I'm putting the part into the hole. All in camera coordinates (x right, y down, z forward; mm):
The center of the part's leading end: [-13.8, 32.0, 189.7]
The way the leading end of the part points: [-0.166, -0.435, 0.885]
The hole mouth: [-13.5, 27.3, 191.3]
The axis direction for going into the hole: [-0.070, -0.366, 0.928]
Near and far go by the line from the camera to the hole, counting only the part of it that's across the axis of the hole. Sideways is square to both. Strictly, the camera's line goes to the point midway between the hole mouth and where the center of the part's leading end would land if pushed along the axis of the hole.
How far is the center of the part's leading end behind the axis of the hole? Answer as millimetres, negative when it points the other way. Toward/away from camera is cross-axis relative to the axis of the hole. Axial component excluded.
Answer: 3.7
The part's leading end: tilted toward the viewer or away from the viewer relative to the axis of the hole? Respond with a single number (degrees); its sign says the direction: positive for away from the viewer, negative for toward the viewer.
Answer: -5
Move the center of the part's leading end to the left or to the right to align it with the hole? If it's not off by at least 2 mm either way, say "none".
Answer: none
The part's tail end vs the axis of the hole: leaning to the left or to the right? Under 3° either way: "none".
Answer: Right
